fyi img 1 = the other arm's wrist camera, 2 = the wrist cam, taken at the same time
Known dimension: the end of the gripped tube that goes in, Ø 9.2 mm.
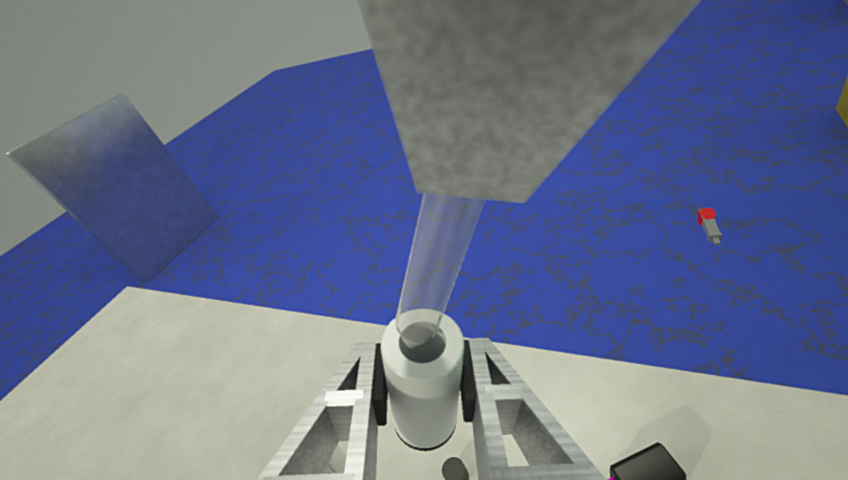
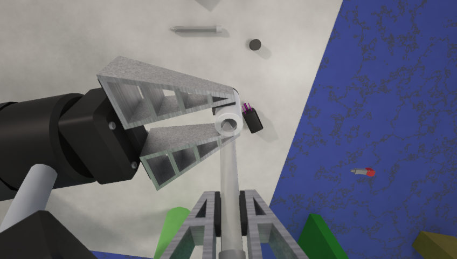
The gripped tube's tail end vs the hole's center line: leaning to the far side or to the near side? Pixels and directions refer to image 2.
Far side
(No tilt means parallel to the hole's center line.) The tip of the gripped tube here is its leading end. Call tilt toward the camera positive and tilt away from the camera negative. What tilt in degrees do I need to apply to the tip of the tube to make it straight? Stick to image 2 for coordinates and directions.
-11°
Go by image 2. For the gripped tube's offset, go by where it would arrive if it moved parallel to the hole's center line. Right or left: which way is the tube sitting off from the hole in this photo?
left
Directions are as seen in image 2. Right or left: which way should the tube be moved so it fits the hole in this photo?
right
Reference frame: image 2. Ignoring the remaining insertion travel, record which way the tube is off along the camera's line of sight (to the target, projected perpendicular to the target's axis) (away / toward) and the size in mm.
Toward, 2.5 mm
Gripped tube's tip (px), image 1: [410, 343]
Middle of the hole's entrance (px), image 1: [422, 341]
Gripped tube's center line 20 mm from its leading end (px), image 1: [426, 289]
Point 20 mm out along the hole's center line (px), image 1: [420, 285]
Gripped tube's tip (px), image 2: [227, 122]
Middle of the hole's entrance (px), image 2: [229, 125]
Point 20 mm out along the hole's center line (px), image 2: [230, 144]
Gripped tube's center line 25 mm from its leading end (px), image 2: [228, 153]
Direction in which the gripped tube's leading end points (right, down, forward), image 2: [-0.03, -0.72, 0.69]
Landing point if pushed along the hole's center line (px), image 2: [227, 122]
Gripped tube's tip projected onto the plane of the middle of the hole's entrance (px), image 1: [411, 345]
